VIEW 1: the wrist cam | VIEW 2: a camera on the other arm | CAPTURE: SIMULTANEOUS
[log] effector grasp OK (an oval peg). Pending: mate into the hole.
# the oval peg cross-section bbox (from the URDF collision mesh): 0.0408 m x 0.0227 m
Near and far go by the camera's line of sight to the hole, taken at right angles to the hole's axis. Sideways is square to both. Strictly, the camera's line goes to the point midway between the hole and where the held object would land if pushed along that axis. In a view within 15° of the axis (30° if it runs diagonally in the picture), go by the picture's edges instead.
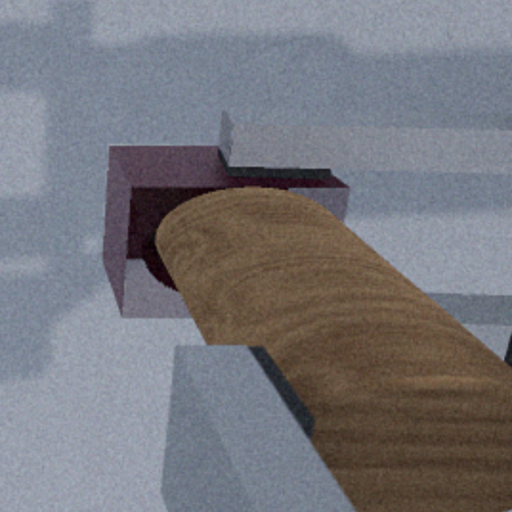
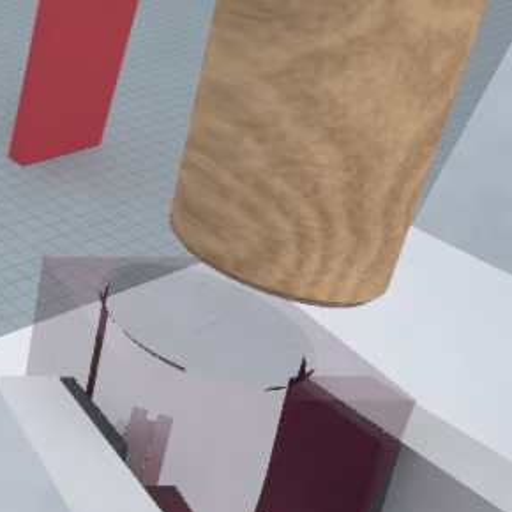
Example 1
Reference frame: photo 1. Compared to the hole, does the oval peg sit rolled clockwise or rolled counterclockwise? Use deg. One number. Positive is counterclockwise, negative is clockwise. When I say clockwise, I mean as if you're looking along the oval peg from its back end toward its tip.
-1
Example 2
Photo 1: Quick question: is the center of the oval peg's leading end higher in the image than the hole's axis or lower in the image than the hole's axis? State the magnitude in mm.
Higher, 7.0 mm
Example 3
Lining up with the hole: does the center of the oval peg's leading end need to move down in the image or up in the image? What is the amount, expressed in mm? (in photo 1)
Down, 7.0 mm
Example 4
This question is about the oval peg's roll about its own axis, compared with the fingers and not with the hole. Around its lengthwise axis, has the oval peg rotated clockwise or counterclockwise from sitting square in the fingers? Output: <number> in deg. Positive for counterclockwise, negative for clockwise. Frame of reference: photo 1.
0
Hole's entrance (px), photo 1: (232, 255)
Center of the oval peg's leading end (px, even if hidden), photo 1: (246, 237)
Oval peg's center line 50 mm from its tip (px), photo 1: (313, 318)
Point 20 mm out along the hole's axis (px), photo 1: (253, 283)
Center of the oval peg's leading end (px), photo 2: (266, 253)
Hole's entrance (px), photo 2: (198, 316)
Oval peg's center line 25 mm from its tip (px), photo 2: (320, 57)
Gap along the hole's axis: 9.3 mm
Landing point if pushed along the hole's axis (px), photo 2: (248, 316)
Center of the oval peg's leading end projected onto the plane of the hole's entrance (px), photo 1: (237, 225)
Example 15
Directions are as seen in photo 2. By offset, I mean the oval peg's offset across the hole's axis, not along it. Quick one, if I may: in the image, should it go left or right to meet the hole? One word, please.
left
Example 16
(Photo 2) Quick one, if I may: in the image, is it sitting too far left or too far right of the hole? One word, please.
right
